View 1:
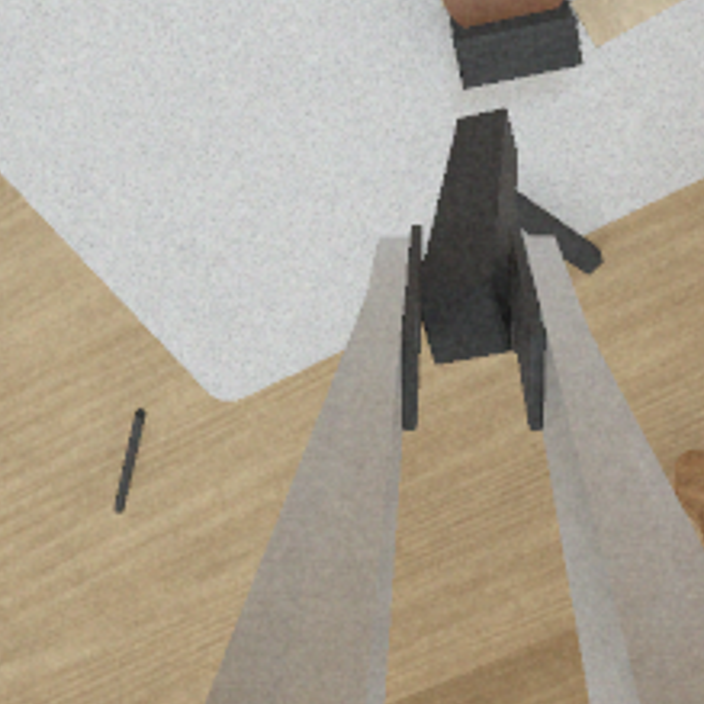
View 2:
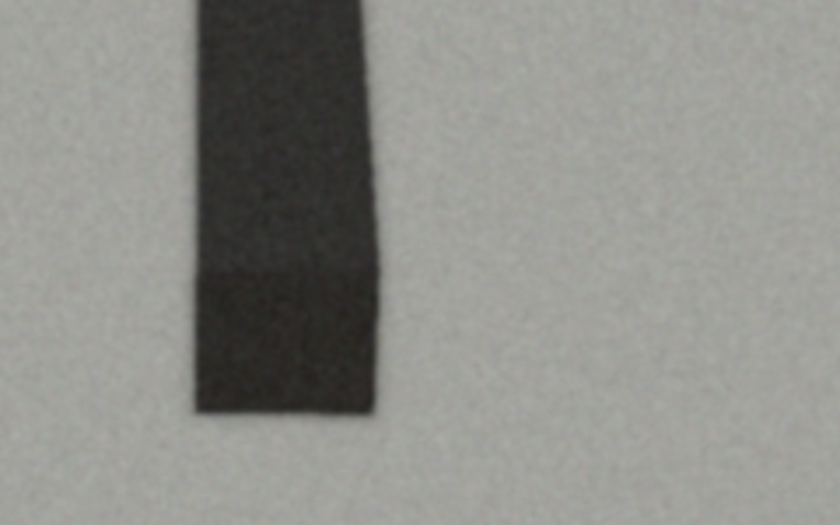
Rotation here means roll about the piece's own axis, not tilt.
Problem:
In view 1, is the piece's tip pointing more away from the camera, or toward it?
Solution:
away

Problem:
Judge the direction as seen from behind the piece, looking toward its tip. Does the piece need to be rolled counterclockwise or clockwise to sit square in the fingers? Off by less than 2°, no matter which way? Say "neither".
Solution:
clockwise
